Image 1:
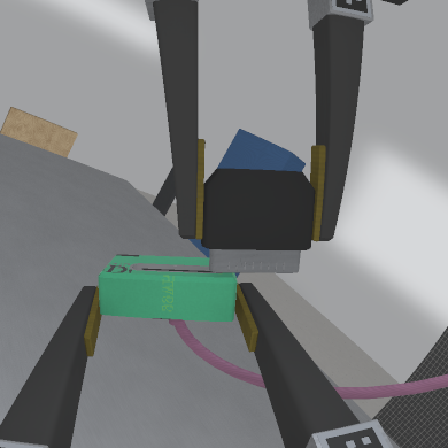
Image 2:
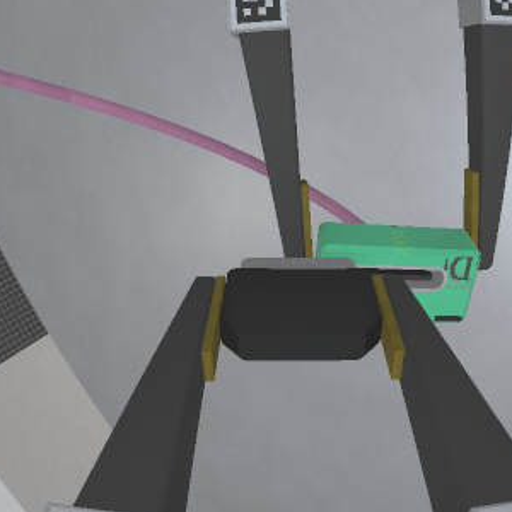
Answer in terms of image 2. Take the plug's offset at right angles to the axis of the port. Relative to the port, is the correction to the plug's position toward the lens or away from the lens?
Away from the lens
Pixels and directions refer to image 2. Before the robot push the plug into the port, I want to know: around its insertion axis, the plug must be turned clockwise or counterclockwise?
Clockwise
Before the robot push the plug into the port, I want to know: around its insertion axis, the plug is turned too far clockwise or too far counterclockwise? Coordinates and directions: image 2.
Too far counterclockwise
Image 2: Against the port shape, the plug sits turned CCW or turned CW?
CCW
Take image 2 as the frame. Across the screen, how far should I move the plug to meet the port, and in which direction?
25.7 mm to the right
